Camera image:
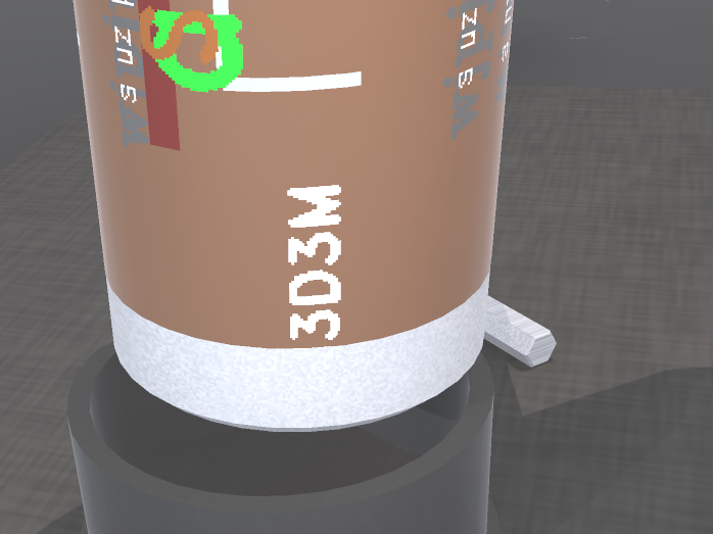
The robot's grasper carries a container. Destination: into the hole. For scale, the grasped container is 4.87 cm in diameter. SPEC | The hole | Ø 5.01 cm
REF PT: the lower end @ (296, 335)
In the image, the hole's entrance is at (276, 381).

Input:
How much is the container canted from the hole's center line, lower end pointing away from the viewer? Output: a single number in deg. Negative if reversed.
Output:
+1

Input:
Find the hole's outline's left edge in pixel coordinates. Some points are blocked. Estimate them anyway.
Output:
(91, 392)

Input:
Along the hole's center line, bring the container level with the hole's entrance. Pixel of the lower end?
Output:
(298, 365)

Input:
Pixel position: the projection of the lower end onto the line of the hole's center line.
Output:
(274, 351)

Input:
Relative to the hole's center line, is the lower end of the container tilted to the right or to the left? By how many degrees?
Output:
left, 2°

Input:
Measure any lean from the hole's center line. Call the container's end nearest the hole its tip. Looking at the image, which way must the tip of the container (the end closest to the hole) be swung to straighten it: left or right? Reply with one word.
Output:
right

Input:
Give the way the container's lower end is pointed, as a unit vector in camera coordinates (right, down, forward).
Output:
[0.06, 0.84, 0.54]

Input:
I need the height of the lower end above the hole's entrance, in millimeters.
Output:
4.6 mm

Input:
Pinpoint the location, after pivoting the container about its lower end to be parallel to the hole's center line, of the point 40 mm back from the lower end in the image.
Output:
(280, 33)

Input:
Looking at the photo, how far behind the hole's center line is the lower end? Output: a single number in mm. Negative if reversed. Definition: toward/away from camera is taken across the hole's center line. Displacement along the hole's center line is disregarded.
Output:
+3.9

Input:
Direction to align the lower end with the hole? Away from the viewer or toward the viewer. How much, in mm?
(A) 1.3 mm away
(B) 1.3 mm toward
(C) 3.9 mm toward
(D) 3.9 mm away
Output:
C

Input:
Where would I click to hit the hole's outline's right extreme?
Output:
(466, 370)
